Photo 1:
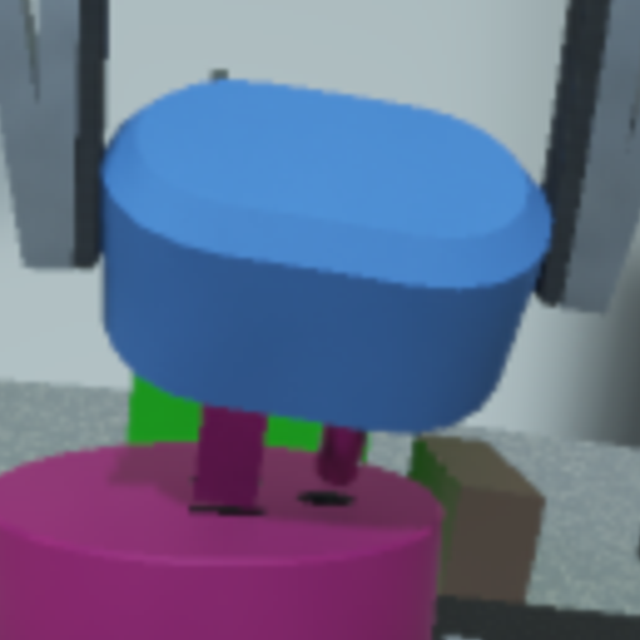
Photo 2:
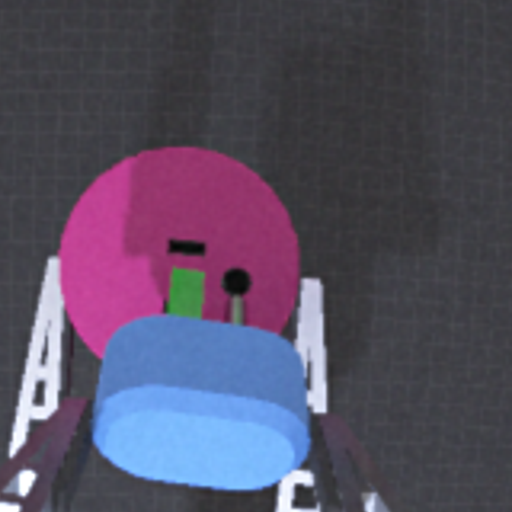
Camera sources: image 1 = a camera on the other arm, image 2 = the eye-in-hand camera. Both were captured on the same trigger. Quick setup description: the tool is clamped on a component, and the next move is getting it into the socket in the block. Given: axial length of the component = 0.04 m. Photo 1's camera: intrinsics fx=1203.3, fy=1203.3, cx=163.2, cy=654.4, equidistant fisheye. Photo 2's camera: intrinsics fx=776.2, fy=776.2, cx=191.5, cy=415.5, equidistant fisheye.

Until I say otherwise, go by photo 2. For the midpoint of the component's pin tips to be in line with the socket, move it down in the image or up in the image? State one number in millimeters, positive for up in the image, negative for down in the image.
4.0
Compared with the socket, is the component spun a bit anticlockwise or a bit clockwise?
clockwise
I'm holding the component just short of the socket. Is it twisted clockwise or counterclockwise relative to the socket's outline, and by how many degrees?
Clockwise, 6 degrees.
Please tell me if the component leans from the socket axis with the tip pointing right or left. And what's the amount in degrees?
0°
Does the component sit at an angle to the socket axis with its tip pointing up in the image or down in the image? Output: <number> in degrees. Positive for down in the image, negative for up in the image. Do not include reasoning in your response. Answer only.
-37
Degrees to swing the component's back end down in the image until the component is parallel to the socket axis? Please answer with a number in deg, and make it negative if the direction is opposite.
-37
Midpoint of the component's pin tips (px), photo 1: [280, 462]
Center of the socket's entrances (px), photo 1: [272, 496]
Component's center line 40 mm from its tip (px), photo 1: [334, 152]
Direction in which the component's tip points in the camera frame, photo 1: [-0.03, 0.50, 0.86]
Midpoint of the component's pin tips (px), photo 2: [208, 299]
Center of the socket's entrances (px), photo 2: [208, 279]
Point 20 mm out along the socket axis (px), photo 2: [204, 281]
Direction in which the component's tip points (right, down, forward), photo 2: [0.05, -0.75, 0.66]
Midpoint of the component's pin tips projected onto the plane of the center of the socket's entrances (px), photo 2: [209, 298]
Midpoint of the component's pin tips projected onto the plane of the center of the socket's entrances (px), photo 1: [279, 506]
